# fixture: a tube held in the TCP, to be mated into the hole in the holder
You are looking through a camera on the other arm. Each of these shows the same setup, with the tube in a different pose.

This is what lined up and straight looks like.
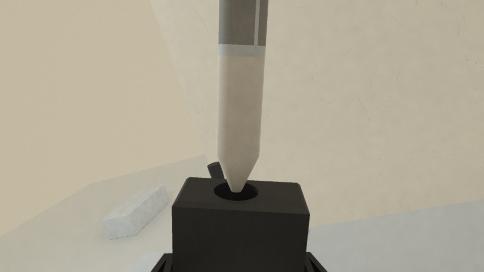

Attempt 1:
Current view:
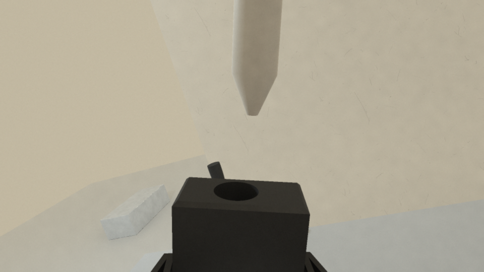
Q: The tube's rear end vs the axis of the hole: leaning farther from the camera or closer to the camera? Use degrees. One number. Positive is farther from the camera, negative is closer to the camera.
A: 0
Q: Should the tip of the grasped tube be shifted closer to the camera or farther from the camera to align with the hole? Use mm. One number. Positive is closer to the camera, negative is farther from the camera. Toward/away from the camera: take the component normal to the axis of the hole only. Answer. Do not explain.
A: 1
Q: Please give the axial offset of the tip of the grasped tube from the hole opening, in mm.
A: 27 mm

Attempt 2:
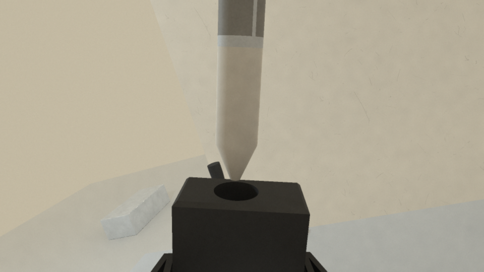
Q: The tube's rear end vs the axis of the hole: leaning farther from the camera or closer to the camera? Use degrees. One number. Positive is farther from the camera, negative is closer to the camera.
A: 0
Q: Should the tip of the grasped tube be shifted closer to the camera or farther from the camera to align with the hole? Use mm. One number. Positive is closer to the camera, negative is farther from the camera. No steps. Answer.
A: 4
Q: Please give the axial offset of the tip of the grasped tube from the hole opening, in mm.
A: 3 mm

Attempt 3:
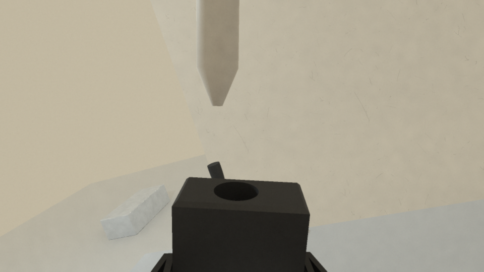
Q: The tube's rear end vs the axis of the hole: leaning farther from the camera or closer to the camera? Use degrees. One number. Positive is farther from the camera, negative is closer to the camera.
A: 8
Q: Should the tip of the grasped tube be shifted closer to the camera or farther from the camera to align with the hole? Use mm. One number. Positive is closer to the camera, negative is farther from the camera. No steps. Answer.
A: 9
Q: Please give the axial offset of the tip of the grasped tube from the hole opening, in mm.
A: 28 mm

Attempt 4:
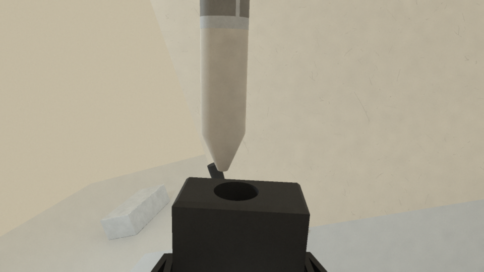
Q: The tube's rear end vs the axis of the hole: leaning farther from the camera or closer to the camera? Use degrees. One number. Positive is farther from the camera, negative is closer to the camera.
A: -1
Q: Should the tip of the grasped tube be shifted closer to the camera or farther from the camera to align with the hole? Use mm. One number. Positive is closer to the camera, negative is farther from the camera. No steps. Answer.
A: 0
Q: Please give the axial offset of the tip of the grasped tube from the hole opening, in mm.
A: 8 mm

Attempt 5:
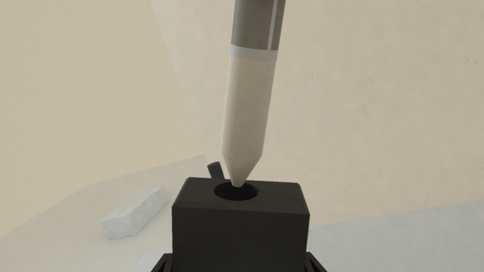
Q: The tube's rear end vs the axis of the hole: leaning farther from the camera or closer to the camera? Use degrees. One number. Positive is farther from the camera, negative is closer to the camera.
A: -7
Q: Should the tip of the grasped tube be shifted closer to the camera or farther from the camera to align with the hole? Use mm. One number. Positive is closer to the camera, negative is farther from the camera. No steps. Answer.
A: 4
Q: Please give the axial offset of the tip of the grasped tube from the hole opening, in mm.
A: 0 mm

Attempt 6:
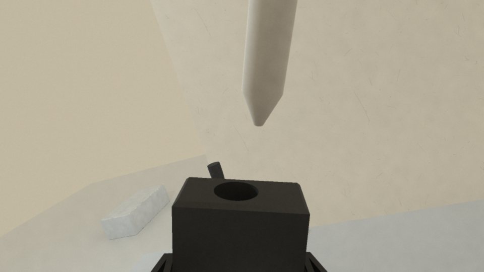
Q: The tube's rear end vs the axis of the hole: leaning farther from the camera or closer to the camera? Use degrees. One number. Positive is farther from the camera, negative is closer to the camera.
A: -16
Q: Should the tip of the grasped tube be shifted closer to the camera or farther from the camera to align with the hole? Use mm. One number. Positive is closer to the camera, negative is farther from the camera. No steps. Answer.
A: 13
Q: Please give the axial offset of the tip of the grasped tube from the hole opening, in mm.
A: 21 mm

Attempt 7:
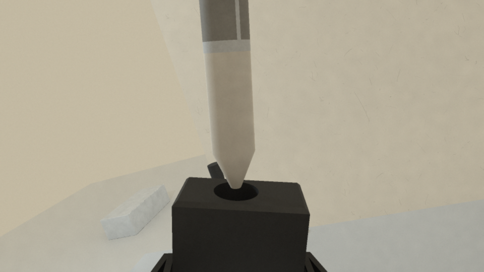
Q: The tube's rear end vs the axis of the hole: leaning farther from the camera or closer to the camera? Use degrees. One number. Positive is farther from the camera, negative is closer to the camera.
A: 0
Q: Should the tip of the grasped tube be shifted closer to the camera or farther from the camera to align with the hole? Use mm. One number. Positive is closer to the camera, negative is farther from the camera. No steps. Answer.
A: 0
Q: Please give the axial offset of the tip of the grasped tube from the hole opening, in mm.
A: 1 mm
